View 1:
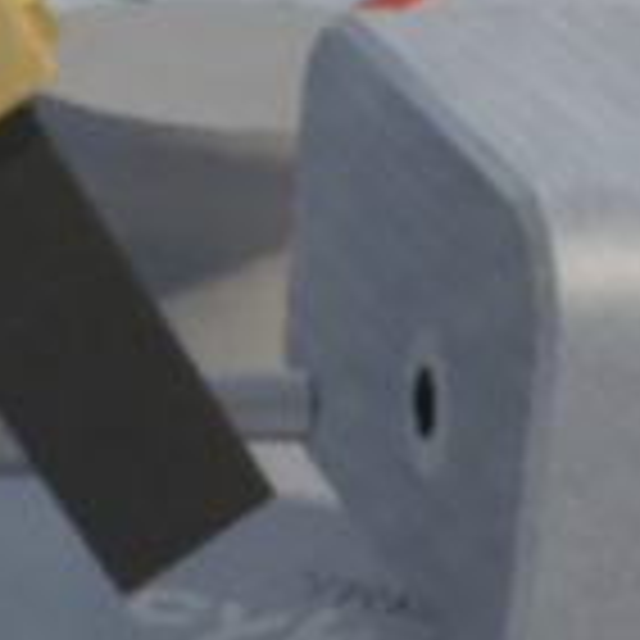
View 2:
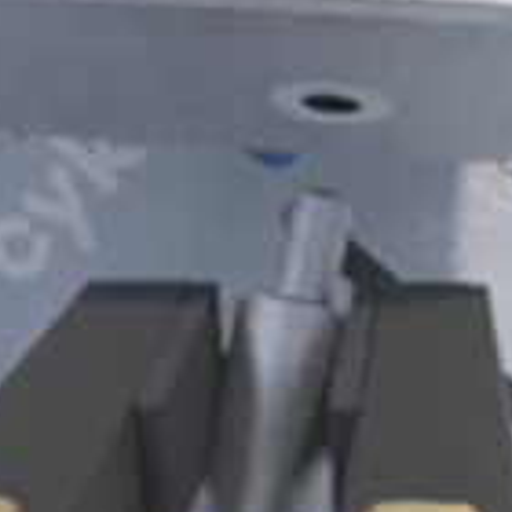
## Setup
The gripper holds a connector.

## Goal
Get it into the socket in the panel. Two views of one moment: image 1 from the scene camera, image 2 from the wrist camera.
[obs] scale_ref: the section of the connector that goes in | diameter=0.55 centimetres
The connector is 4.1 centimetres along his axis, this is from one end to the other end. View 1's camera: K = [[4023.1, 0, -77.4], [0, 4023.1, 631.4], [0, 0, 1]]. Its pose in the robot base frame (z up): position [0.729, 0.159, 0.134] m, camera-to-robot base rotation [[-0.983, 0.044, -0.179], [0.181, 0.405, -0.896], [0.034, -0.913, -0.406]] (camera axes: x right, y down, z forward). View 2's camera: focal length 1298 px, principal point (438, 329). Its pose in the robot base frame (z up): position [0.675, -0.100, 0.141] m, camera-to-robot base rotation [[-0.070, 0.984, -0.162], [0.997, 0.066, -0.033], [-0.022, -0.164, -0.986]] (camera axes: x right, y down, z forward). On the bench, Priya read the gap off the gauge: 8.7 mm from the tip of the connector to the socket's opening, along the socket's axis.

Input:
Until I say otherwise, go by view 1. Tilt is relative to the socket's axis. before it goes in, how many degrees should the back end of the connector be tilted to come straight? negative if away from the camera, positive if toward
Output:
+6°
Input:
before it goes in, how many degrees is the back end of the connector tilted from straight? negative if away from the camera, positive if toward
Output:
-6°
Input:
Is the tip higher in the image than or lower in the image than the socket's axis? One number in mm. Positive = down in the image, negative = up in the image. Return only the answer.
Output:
0.0
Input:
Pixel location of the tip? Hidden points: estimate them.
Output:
(314, 406)
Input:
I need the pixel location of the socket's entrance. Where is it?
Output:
(425, 402)
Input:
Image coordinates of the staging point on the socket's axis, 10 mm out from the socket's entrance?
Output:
(298, 407)
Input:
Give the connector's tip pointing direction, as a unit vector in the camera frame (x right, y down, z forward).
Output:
[1.00, 0.00, 0.07]
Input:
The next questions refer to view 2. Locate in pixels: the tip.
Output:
(323, 195)
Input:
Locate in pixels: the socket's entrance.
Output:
(332, 103)
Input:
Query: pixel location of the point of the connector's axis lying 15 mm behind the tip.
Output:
(289, 356)
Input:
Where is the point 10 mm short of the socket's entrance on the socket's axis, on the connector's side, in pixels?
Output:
(322, 209)
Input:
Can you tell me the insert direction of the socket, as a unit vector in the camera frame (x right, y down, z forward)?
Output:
[0.07, -0.98, 0.16]
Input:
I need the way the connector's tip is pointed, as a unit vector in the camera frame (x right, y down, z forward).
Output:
[0.19, -0.97, 0.15]
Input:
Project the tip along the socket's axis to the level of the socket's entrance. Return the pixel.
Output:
(331, 103)
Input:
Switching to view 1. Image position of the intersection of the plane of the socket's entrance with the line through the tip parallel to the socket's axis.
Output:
(425, 402)
